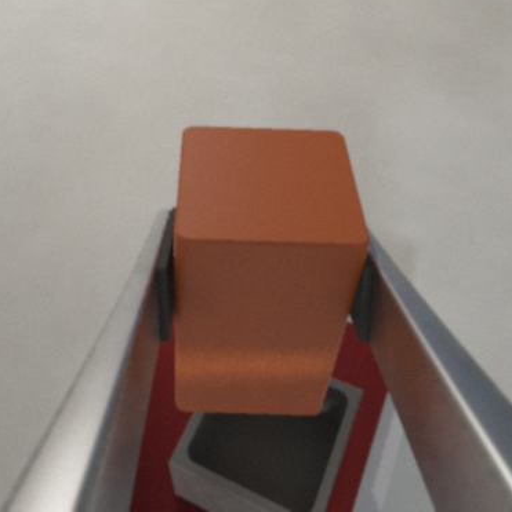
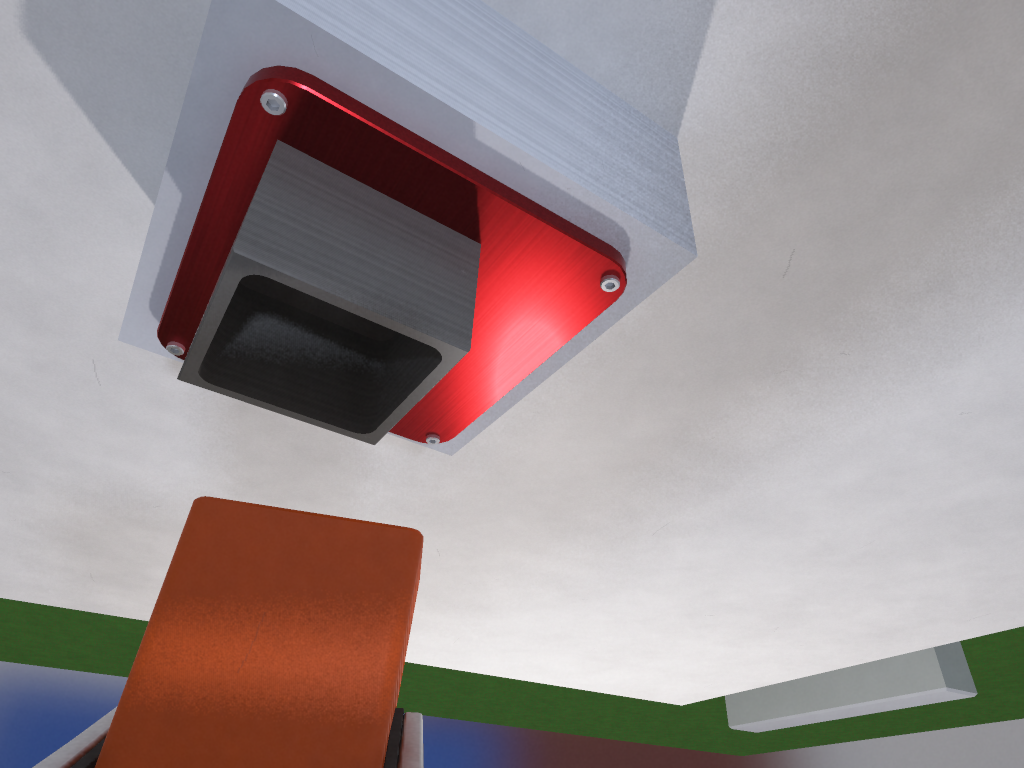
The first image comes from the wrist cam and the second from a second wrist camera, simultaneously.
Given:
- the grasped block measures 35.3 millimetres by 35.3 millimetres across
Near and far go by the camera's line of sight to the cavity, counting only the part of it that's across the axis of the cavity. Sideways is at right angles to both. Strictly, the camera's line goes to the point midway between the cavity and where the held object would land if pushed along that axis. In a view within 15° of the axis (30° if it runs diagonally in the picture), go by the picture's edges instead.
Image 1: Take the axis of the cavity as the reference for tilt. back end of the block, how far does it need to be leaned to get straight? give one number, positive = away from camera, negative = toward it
-7°
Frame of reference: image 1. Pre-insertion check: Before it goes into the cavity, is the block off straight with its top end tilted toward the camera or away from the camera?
Its top end is tilted 7° away from the camera.
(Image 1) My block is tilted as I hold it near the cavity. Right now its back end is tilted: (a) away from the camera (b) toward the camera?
a
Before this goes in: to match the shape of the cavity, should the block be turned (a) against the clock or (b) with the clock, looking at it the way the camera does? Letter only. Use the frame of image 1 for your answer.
b
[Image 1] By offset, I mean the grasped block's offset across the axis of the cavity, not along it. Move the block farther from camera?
No
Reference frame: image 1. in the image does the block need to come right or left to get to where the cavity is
right
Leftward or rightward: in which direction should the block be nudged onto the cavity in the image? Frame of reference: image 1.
Rightward
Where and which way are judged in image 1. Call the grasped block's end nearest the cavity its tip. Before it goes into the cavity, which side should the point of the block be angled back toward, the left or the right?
It should be angled back toward the right.
